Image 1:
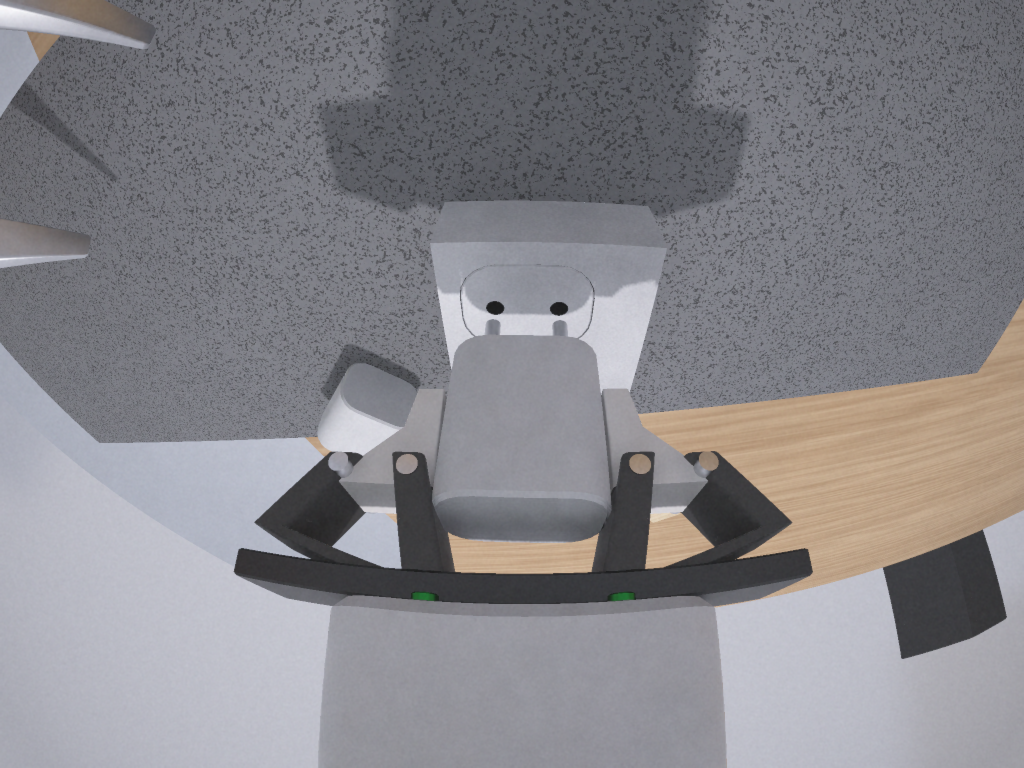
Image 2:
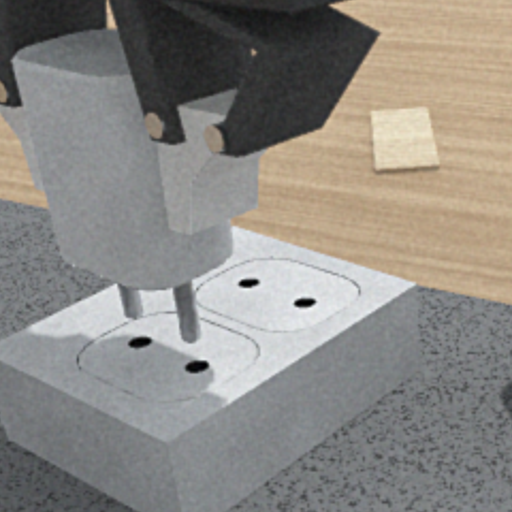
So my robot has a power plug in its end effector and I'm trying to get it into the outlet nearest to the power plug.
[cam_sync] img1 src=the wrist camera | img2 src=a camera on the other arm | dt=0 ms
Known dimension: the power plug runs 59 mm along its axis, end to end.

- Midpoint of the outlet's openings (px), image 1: (527, 308)
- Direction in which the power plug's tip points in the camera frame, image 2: [0.04, 0.83, 0.56]
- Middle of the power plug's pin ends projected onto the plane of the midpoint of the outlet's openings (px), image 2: (168, 354)
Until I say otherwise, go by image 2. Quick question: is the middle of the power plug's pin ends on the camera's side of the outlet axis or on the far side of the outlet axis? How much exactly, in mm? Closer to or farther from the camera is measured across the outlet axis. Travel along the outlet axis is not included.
Camera's side, 0.1 mm
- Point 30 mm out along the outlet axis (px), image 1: (525, 386)
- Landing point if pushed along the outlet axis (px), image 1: (526, 308)
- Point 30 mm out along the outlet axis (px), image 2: (143, 229)
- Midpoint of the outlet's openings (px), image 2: (168, 354)
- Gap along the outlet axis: 7.0 mm
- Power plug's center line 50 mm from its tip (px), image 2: (117, 100)
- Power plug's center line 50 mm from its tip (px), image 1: (522, 482)
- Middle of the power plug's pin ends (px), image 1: (526, 324)
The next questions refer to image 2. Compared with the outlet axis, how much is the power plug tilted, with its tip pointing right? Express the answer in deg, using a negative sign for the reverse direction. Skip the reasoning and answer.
0
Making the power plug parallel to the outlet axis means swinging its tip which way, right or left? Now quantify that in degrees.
0°
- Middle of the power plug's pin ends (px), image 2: (162, 327)
